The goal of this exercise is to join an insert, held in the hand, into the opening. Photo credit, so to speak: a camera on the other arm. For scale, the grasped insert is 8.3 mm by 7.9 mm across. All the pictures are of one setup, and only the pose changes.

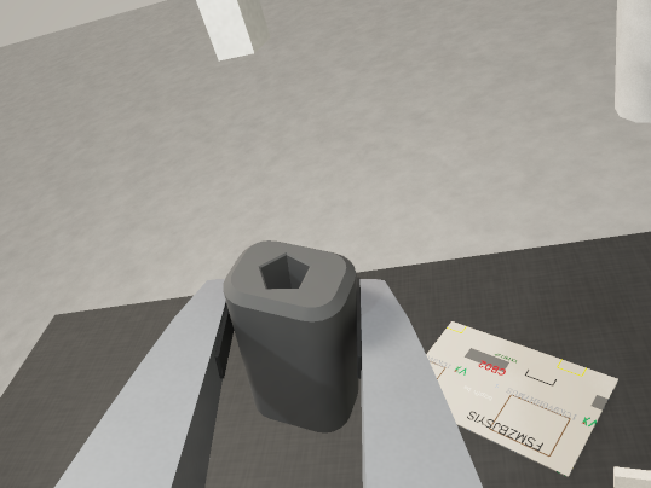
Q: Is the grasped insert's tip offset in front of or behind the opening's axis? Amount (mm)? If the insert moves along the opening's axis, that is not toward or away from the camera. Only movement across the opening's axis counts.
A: behind, 1.3 mm
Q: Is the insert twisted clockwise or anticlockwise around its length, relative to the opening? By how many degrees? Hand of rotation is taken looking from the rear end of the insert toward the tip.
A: clockwise, 2°
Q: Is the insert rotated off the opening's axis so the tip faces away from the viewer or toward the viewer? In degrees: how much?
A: toward, 6°
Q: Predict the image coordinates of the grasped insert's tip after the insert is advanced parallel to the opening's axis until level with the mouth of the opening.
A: [277, 268]

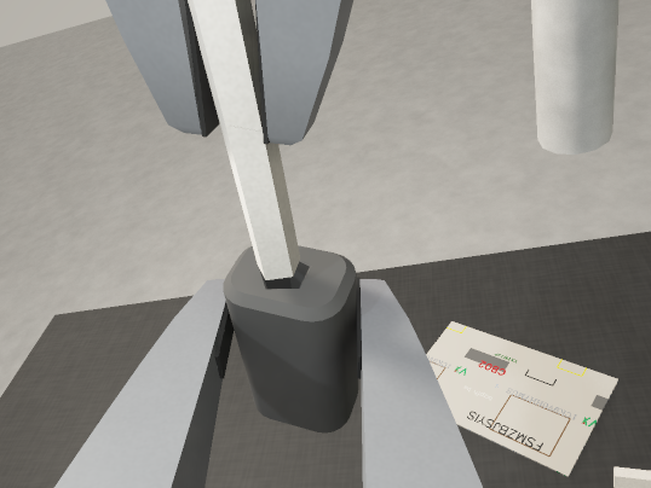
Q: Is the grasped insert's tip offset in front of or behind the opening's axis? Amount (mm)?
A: in front, 1.3 mm
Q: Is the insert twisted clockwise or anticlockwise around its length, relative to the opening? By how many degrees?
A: anticlockwise, 6°
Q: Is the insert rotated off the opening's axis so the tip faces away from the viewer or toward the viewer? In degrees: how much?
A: toward, 3°
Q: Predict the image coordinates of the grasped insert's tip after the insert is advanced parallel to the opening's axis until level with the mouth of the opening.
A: [280, 277]

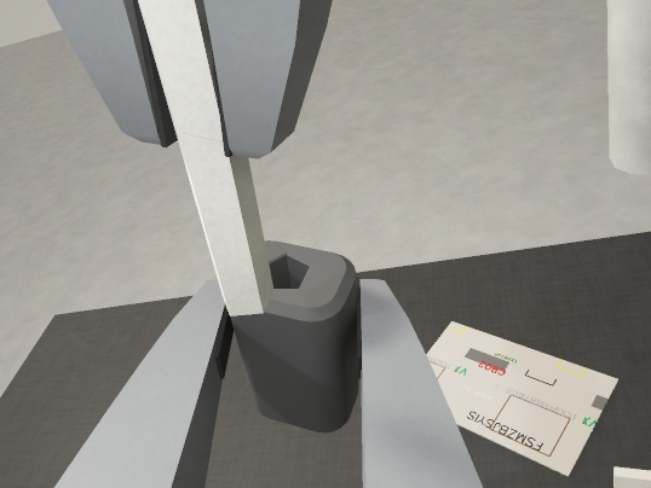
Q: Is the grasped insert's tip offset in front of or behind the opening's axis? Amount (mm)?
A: in front, 16.2 mm
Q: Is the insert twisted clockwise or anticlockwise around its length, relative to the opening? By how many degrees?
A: anticlockwise, 5°
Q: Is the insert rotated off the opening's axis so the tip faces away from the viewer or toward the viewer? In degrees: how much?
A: toward, 2°
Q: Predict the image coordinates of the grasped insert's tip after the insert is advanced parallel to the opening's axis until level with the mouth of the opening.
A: [258, 343]

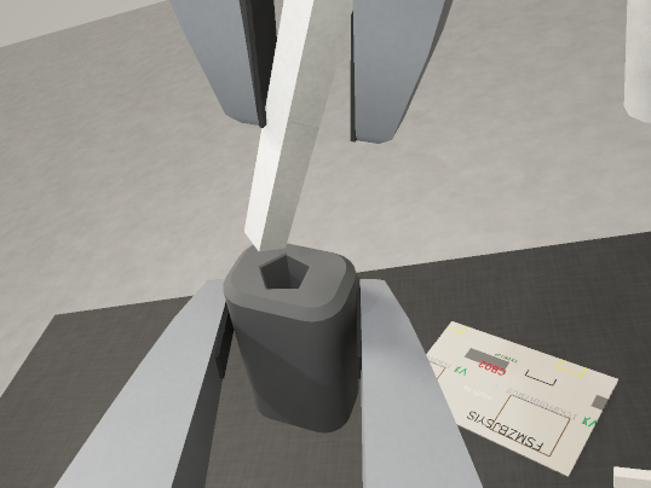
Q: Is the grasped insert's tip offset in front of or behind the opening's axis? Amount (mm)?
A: behind, 3.2 mm
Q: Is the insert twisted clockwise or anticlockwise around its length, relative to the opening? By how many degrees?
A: anticlockwise, 20°
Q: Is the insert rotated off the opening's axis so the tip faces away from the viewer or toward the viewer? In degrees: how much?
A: away, 13°
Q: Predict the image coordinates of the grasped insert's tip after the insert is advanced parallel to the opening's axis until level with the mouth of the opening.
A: [272, 262]

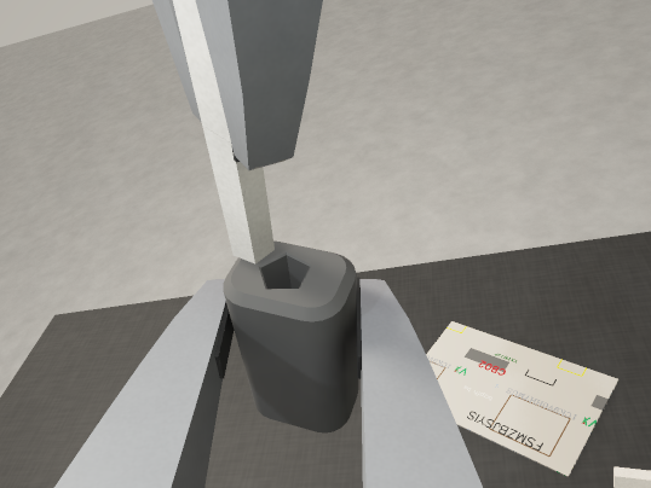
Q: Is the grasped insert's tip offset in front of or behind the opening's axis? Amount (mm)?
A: behind, 7.4 mm
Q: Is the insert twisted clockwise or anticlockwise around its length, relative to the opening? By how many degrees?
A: clockwise, 26°
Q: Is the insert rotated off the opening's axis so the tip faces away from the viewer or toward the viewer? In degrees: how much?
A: away, 7°
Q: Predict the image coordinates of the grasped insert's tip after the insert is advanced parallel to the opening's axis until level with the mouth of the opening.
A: [254, 250]

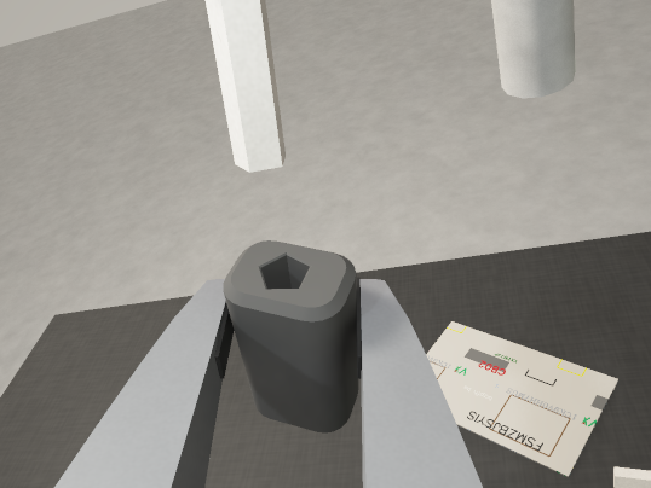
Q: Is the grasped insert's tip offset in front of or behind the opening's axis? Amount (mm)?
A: in front, 1.5 mm
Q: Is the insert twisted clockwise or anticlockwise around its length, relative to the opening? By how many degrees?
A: anticlockwise, 18°
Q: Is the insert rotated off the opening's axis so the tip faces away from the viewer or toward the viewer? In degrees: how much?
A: toward, 15°
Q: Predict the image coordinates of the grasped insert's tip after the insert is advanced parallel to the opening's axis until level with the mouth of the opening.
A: [280, 277]

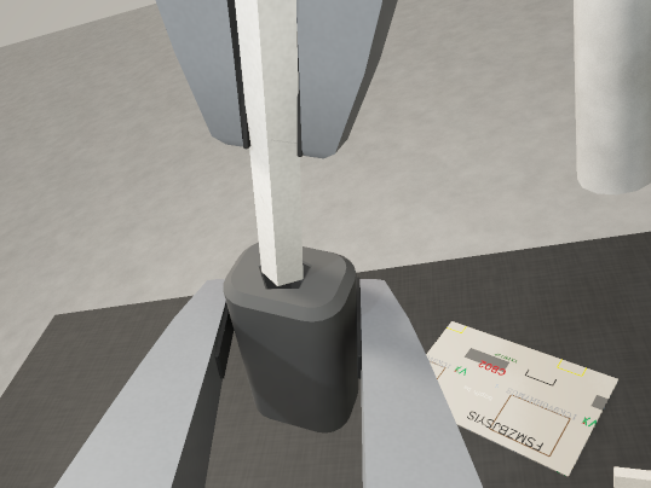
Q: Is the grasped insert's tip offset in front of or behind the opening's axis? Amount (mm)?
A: 0.0 mm
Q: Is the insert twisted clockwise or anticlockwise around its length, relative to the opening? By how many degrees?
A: anticlockwise, 24°
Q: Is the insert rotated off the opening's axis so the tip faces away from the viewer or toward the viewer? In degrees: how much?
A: 0°
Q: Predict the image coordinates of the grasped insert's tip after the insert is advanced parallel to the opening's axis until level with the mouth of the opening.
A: [284, 272]

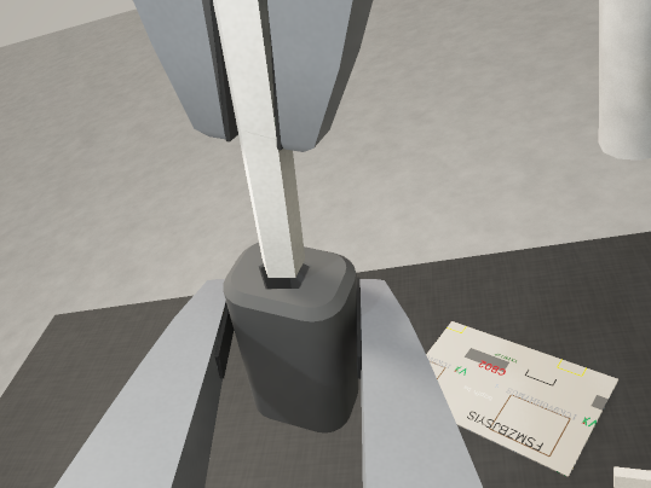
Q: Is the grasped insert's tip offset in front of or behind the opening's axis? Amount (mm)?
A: 0.0 mm
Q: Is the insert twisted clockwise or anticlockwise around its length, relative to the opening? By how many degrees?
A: 0°
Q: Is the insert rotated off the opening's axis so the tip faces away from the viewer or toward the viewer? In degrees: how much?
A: 0°
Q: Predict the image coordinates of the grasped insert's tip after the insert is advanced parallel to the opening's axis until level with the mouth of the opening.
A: [284, 271]
